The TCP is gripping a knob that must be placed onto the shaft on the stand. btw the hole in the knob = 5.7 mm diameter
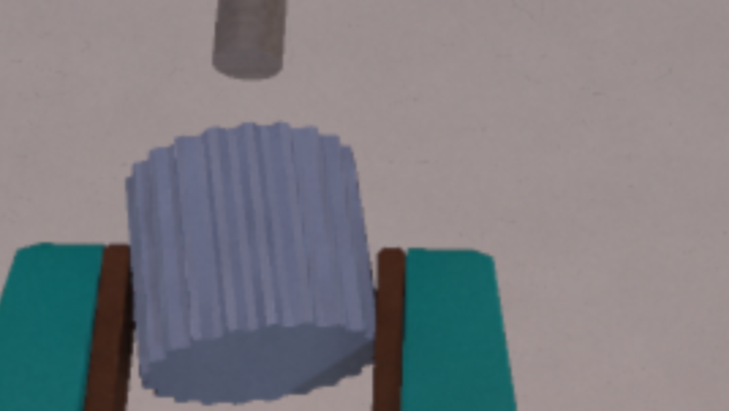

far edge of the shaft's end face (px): x=245, y=80
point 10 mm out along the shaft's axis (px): x=237, y=186
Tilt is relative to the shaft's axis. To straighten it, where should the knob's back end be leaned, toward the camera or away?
It should be leaned away from the camera.
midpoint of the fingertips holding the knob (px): x=258, y=255
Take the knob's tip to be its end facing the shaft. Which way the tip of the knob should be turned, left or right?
It should be turned to the right.
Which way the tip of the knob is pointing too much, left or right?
It points too much to the left.
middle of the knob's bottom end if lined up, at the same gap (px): x=238, y=168
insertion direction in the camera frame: [0.02, -0.88, 0.48]
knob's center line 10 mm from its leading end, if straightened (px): x=230, y=304
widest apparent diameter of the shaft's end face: 71 px
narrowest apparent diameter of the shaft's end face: 32 px
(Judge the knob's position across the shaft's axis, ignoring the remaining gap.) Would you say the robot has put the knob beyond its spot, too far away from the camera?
Yes
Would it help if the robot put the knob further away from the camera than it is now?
No
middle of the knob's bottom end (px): x=241, y=174
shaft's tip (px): x=247, y=64
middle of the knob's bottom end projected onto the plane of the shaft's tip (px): x=249, y=70
